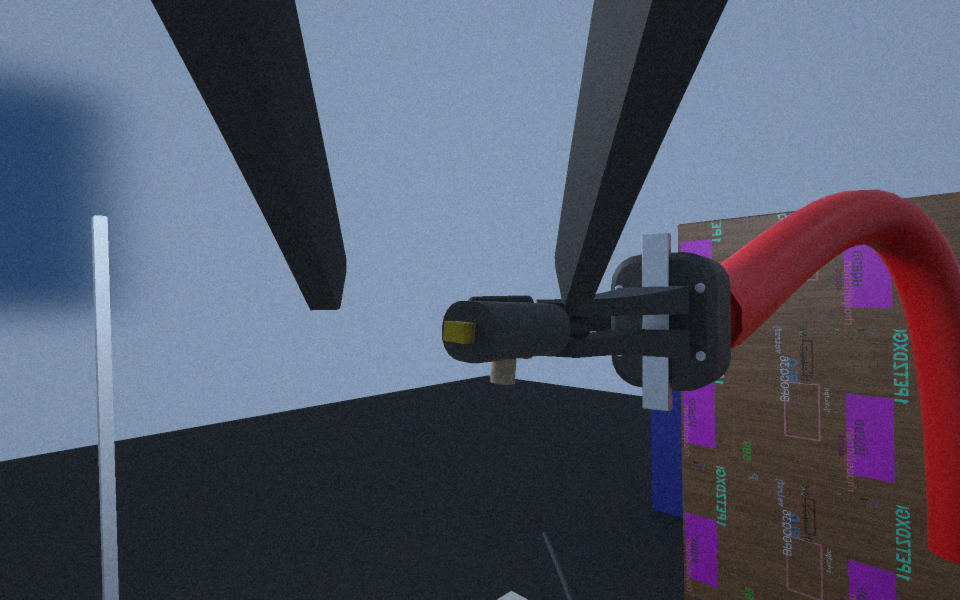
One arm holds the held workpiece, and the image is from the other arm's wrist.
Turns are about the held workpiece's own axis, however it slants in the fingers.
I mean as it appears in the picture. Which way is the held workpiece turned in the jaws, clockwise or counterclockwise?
clockwise
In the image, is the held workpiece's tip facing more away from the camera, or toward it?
toward
